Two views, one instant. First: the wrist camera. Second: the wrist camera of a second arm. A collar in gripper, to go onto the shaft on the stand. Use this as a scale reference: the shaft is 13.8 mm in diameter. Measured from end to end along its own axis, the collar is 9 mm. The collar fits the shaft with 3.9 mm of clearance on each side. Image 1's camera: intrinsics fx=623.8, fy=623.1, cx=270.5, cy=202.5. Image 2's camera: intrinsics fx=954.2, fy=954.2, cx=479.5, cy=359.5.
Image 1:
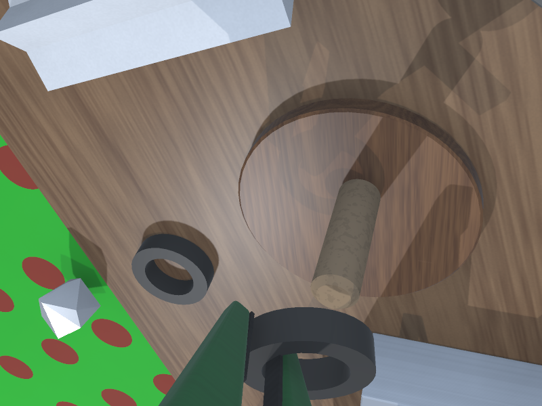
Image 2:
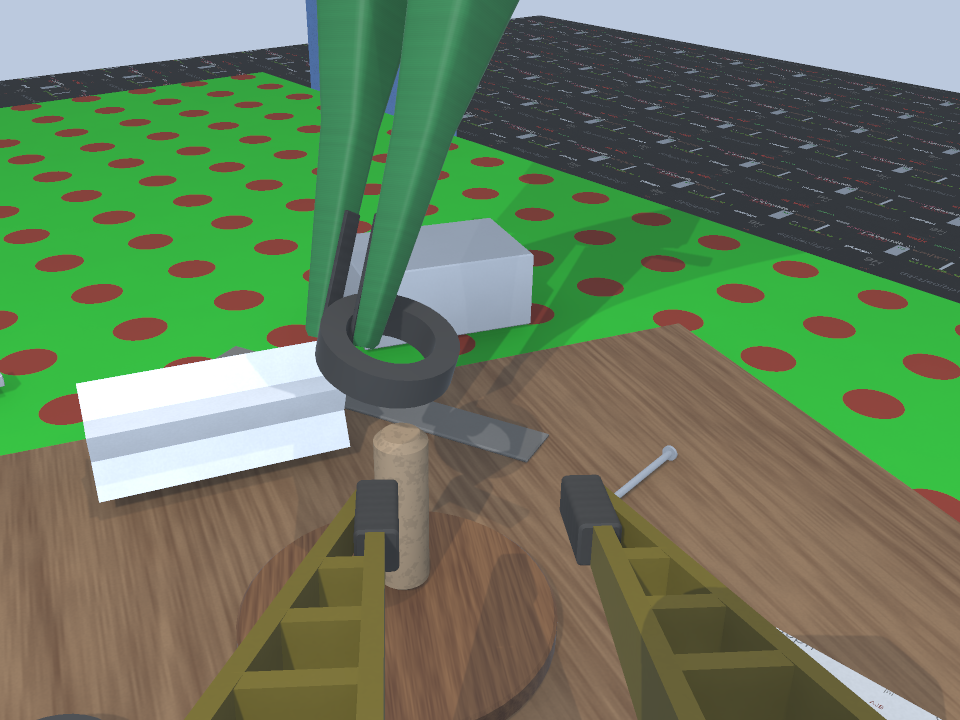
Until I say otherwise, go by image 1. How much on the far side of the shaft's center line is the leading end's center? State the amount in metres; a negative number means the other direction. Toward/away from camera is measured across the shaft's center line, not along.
-0.0027

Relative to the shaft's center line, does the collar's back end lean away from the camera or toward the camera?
away

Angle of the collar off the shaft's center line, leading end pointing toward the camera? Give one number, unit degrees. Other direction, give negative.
8

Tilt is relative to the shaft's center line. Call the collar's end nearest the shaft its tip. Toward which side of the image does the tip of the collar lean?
Left

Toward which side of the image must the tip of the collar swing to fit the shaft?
Right
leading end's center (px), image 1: (306, 340)
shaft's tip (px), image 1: (333, 297)
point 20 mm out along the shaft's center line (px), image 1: (318, 356)
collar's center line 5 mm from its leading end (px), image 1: (306, 358)
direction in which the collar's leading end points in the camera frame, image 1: [0.04, -0.77, 0.63]
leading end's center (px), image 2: (384, 362)
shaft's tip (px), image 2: (400, 433)
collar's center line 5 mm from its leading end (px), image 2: (388, 346)
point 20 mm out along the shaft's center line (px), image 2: (398, 362)
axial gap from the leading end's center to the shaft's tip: 0.0183 m
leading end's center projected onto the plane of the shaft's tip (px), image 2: (386, 426)
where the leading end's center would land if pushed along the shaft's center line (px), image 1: (321, 286)
